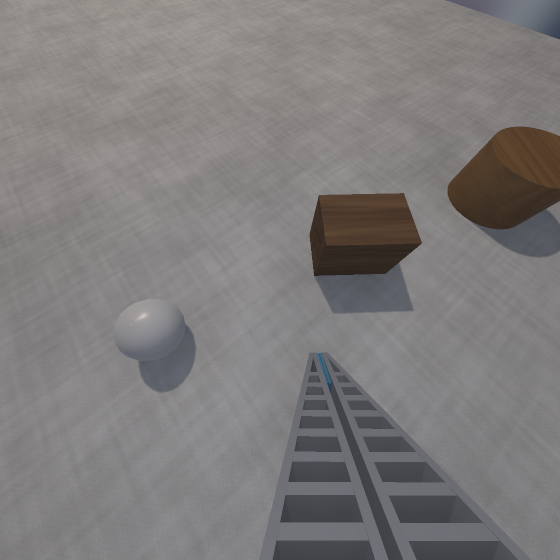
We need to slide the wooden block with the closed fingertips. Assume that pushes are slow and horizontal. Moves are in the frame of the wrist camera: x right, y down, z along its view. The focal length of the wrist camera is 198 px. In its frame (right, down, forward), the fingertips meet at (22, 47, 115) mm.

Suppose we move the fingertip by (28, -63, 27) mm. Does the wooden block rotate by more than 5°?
No
